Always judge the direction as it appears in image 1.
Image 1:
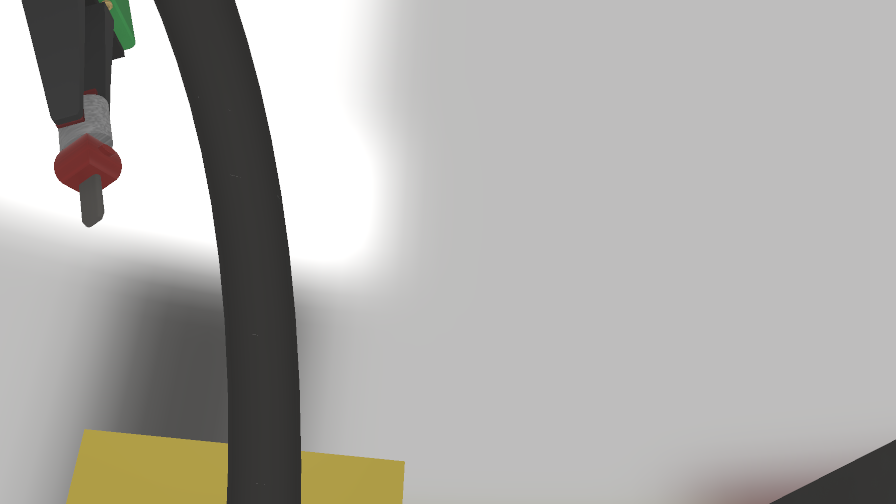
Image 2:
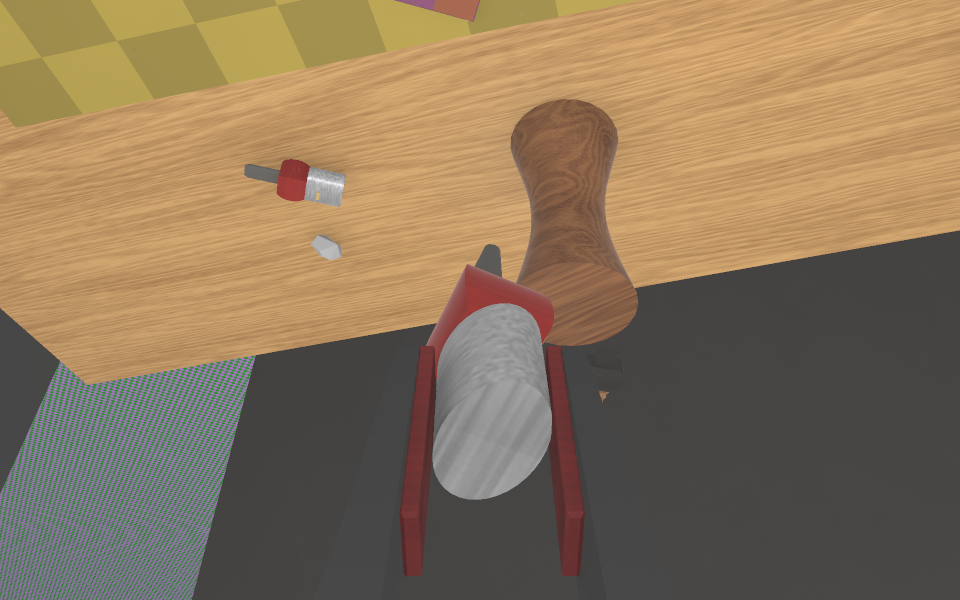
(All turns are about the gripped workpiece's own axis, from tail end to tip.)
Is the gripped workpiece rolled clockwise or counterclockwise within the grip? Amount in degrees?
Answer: 25 degrees counterclockwise
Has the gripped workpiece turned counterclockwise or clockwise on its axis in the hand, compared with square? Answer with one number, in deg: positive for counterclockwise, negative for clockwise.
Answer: 25
